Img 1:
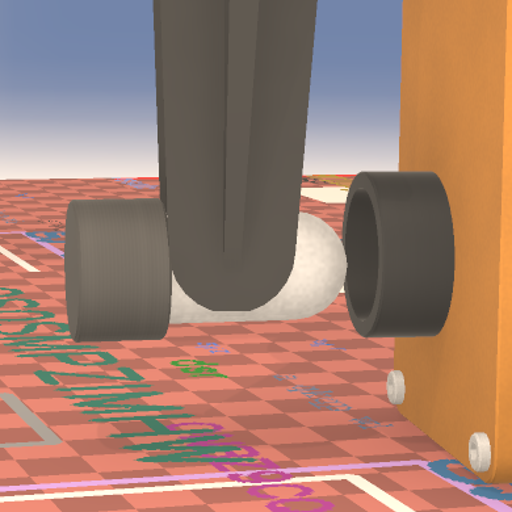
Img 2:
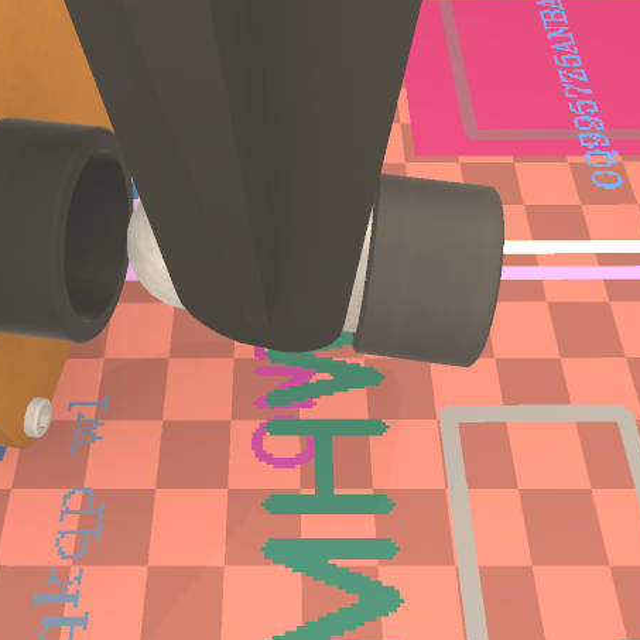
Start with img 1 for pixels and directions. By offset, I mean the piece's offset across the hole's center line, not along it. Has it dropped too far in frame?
Yes
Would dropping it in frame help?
No
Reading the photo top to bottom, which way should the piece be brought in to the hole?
Toward the top
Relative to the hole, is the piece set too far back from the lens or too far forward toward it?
Too far forward toward the lens, 1.9 mm.
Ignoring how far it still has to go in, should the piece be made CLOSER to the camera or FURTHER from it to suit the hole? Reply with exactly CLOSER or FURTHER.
FURTHER
